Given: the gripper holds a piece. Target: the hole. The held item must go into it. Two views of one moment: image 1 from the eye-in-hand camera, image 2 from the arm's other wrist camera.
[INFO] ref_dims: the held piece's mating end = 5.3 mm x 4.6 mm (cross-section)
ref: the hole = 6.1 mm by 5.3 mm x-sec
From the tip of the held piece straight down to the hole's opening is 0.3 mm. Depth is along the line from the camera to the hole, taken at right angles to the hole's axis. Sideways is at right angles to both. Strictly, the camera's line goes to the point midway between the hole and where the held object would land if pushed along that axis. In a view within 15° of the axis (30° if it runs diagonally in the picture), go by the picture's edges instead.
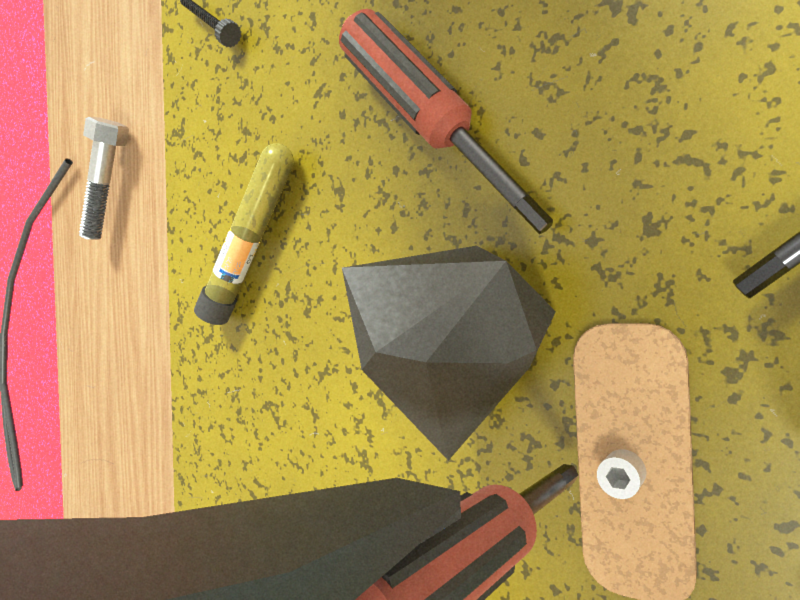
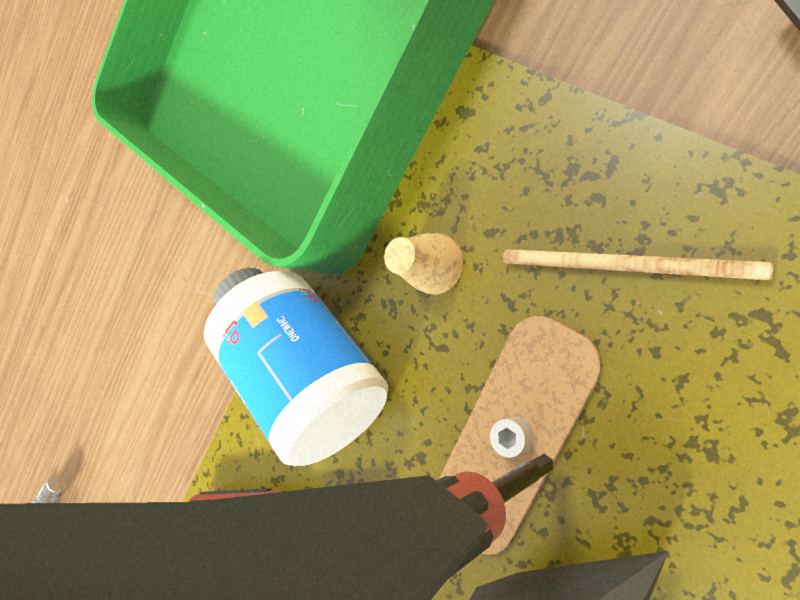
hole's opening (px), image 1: (617, 478)
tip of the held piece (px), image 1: (569, 473)
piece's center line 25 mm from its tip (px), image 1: (532, 499)
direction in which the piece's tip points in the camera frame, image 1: [0.57, 0.00, 0.82]
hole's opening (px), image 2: (507, 438)
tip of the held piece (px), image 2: (545, 463)
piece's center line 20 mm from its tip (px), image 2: (514, 482)
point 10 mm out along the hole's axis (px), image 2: (492, 443)
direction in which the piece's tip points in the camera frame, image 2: [0.57, 0.00, 0.82]
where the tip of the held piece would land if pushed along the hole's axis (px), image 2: (545, 462)
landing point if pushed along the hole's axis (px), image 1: (569, 472)

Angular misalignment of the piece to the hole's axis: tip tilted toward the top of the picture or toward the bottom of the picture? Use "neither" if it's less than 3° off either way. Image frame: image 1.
down

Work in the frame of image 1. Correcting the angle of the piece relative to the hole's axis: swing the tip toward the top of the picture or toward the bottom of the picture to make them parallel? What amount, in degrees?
4° up

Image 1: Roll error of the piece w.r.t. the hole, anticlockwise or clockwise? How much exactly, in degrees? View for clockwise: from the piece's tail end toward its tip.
2° clockwise

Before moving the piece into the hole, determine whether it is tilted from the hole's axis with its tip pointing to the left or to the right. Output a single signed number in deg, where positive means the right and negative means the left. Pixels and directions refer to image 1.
1

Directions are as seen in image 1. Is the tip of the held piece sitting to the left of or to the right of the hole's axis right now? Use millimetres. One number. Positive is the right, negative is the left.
-12.3

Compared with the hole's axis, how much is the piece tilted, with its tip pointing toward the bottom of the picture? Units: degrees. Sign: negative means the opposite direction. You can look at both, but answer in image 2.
-3

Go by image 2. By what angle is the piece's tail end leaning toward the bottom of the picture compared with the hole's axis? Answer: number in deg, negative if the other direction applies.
3
